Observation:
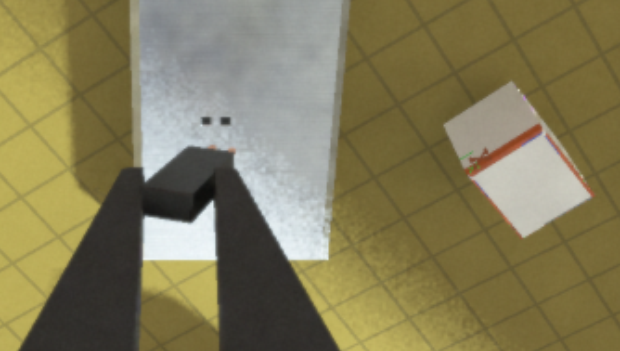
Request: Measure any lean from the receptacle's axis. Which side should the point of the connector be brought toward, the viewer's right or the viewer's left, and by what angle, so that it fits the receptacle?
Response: The viewer's left, 16.4°
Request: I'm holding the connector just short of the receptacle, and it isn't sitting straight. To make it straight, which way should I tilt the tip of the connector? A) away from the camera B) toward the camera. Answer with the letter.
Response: B
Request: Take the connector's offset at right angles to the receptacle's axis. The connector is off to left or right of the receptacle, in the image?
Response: Right
